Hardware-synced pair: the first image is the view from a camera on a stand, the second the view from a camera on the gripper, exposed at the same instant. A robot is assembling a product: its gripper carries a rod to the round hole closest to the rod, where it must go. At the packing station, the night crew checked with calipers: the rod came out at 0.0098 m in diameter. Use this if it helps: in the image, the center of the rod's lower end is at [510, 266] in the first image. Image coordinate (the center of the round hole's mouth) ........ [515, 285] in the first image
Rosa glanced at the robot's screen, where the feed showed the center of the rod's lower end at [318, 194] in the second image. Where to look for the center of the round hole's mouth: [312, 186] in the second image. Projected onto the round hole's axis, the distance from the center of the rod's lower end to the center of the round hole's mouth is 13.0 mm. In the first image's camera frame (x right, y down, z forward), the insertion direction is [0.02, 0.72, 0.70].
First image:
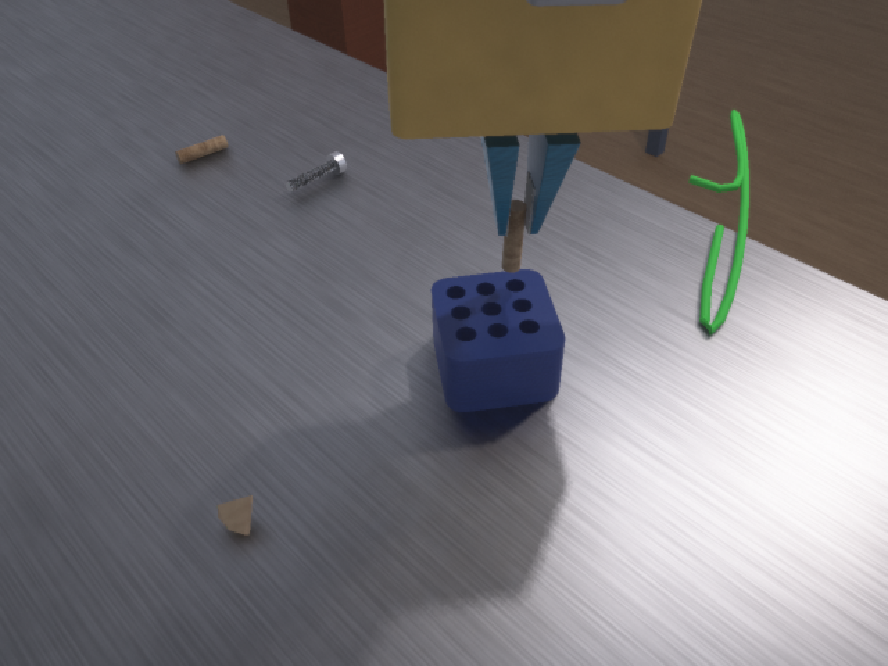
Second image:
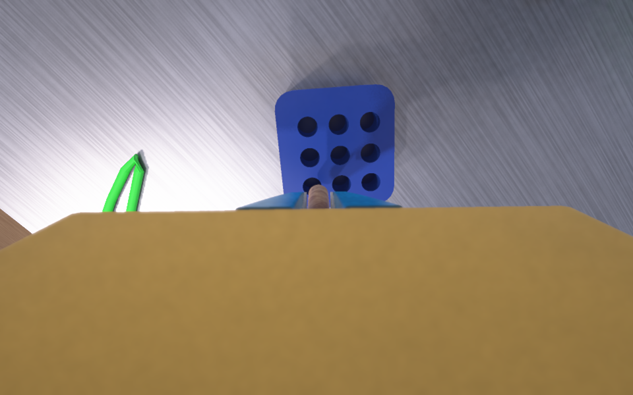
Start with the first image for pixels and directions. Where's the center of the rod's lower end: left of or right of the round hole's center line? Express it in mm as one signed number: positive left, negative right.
2.9
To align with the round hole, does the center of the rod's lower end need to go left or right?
right
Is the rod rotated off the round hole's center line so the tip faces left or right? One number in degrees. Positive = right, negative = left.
-2
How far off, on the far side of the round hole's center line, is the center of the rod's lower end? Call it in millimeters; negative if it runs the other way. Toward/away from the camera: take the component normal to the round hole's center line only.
-0.5
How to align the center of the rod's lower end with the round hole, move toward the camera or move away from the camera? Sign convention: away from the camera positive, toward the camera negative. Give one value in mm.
0.5
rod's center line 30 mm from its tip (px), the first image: [515, 218]
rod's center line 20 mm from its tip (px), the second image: [318, 207]
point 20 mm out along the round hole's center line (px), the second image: [313, 198]
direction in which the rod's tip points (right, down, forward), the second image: [0.01, -0.32, 0.95]
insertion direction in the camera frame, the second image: [-0.03, -0.32, 0.95]
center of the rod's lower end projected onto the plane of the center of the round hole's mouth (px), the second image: [317, 186]
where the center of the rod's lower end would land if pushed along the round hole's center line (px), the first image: [510, 285]
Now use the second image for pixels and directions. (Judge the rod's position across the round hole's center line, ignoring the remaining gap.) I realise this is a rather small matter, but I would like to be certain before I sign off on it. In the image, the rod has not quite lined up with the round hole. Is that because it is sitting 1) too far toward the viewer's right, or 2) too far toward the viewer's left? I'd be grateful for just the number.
1
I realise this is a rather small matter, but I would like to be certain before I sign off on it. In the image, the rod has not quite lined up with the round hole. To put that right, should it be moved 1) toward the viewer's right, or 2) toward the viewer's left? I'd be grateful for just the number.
2
